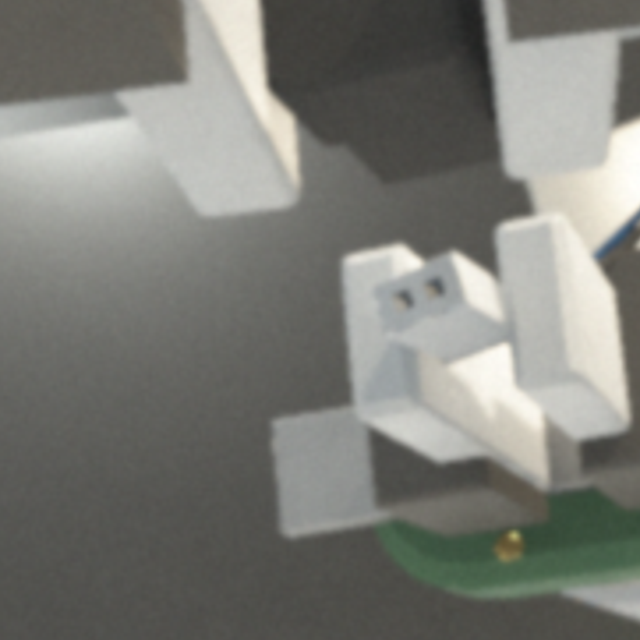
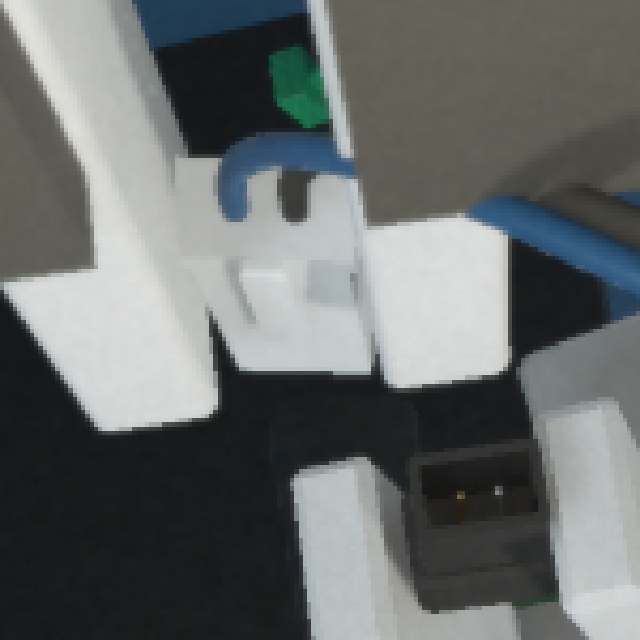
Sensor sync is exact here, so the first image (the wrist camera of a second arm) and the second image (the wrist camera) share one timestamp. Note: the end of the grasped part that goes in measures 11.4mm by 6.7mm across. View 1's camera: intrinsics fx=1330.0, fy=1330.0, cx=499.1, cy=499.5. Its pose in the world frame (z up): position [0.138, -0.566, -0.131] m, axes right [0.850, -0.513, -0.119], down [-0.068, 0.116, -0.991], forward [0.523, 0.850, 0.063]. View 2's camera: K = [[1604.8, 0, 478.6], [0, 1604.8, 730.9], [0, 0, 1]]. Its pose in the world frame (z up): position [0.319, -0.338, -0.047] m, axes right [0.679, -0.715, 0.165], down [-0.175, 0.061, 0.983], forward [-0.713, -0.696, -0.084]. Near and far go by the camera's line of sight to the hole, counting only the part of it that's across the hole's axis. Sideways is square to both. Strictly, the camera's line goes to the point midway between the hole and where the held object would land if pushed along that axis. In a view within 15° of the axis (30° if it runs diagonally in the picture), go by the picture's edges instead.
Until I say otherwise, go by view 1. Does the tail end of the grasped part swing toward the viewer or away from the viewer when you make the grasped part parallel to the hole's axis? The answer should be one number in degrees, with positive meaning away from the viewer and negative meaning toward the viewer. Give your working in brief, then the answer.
Tip at [418, 294]
20 mm back along its center line: [465, 318]
If it were straight, that would be at [467, 337]
The difference has a component of 14.0 px away from the viewer
At about 6.84 px/mm, that's 14.0 / 6.84 = 2.0 mm
Its tail end leans asin(2.0 / 20) = 6° that way, so its tip points toward the viewer
Final answer: -6
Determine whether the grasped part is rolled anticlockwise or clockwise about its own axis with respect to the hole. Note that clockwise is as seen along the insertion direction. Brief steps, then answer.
Across its tip, its midline runs from [376, 310] to [461, 277]
Matched to the hole, that would run from [374, 303] to [463, 285]
So it's rolled about 10° clockwise
Final answer: Clockwise
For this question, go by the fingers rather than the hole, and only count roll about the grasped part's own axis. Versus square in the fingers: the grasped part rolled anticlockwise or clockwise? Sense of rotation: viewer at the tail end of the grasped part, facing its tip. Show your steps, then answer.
Across its tip, its midline runs from [376, 310] to [461, 277]
Square in the fingers, that would run from [374, 303] to [463, 285]
So it's rolled about 10° clockwise
Final answer: Clockwise
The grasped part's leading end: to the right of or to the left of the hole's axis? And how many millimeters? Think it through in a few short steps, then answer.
Tip at [418, 294], hole at [443, 126]
Gap along the axis ≈ 29.9 mm
Pushed straight in, it lands at [320, 206]
Its miss has a component of 145.0 px to the left
Scale that way ≈ 10.21 px/mm
Offset = 145.0 / 10.21 = 14.2 mm
Final answer: Left, 14.2 mm
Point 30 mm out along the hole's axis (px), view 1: [521, 229]
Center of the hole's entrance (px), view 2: [478, 489]
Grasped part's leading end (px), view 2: [307, 334]
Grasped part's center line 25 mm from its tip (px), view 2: [270, 223]
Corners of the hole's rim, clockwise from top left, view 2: [419, 466], [528, 449], [538, 512], [428, 528]
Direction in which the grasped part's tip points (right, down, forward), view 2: [0.00, 0.07, 1.00]
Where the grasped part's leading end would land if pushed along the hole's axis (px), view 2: [344, 459]
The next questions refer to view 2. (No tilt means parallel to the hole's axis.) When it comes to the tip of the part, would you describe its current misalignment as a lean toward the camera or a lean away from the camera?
Away
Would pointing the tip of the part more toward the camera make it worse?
No
